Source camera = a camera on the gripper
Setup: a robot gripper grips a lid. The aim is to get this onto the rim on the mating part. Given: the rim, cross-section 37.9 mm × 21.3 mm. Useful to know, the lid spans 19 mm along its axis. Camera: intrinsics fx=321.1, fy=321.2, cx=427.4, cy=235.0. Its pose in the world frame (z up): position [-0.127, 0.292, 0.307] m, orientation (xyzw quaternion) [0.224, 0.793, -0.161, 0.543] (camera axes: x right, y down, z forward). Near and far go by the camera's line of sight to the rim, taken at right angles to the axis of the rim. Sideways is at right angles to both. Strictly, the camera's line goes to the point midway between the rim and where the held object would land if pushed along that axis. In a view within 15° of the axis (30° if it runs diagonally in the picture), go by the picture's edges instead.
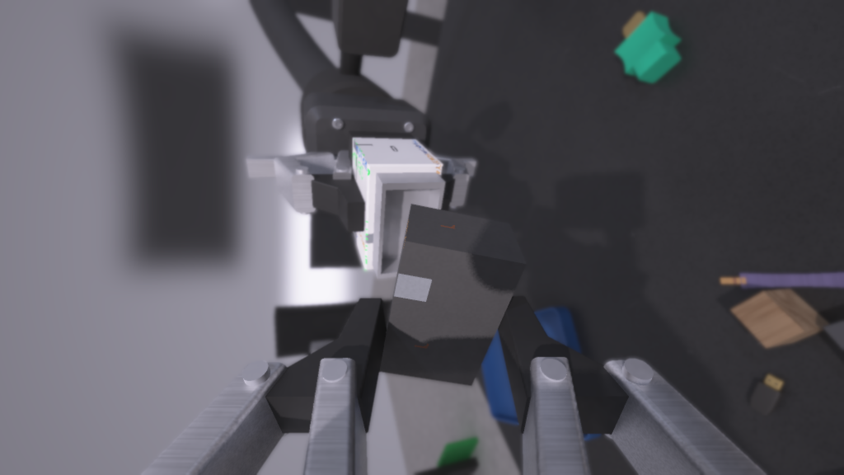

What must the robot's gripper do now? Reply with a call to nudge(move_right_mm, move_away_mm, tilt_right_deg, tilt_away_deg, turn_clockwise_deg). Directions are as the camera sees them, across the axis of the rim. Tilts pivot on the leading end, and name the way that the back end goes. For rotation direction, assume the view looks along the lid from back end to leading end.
nudge(-1.9, -2.1, 18, 12, -5)
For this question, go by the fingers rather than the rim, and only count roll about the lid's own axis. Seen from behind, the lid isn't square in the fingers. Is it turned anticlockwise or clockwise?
clockwise
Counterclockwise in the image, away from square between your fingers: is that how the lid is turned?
No
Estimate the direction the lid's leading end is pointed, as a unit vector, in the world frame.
[0.41, -0.85, -0.32]
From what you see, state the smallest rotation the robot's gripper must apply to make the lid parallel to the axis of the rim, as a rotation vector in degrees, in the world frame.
[-19, -10, 1]
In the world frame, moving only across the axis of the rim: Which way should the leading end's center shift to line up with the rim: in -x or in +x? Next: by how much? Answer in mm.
-x, 0.6 mm
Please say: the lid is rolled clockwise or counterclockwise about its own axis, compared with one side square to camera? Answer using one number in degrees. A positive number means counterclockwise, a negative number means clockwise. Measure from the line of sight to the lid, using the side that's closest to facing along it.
-14
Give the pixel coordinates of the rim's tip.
(409, 233)
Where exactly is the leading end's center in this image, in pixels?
(442, 277)
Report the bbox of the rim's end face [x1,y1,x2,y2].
[377, 182, 445, 279]
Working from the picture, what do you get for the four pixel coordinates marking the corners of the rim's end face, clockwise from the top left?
(382, 183), (445, 182), (430, 272), (377, 279)
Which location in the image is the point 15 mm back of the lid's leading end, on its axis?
(443, 313)
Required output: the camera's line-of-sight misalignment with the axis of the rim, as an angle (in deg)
36°
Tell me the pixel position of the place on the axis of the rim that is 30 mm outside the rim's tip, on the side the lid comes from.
(441, 288)
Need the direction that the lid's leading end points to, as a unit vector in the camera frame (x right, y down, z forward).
[0.02, -0.50, 0.86]
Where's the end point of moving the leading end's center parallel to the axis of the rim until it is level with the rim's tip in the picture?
(416, 234)
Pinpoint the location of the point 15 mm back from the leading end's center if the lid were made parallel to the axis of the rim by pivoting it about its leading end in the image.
(464, 313)
